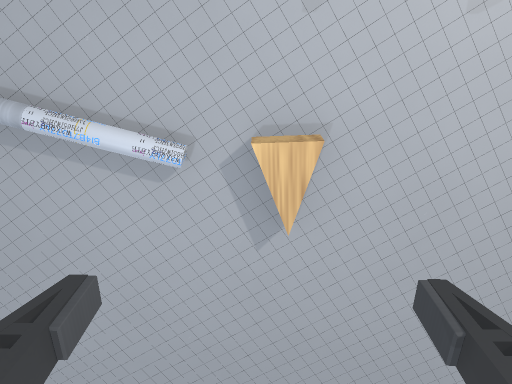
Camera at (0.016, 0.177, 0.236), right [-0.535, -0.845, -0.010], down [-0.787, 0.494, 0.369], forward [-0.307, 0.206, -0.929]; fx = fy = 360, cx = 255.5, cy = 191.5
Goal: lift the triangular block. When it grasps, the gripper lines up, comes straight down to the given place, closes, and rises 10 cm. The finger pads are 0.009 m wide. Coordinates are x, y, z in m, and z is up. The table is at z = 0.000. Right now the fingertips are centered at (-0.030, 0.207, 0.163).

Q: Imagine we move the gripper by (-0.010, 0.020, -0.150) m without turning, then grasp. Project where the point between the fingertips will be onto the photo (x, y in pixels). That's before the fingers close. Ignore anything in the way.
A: (241, 171)

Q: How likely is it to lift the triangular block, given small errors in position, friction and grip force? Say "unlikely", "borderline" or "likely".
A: unlikely

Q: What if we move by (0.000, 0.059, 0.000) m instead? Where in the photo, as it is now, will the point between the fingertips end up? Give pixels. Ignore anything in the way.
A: (79, 383)

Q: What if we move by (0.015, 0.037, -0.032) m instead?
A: (140, 246)

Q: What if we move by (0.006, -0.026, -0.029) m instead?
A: (320, 178)

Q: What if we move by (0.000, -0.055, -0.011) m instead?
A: (451, 163)

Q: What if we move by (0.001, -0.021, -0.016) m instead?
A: (322, 218)

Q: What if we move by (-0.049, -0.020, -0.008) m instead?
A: (400, 359)
